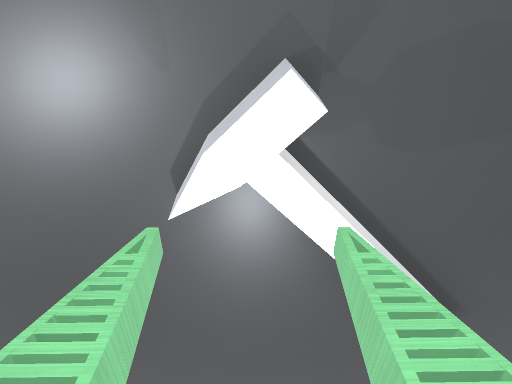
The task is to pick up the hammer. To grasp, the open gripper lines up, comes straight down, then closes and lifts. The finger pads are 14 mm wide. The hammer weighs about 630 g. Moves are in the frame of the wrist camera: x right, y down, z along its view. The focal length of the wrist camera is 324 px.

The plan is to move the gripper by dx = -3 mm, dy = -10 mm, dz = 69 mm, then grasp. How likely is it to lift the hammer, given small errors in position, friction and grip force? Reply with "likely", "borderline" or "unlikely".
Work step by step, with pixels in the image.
Open fingertips: [188, 209] and [304, 209]
Their height above the table: 16 mm
Way in: a finger hits the hammer at [176, 216].
Answer: unlikely

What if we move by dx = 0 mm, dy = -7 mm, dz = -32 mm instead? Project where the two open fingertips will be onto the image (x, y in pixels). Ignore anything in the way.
[132, 233] and [358, 232]

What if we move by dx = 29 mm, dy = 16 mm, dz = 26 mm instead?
[233, 263] and [379, 262]

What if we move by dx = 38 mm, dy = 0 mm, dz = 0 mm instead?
[249, 240] and [422, 239]

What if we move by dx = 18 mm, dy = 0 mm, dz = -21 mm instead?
[193, 249] and [399, 248]
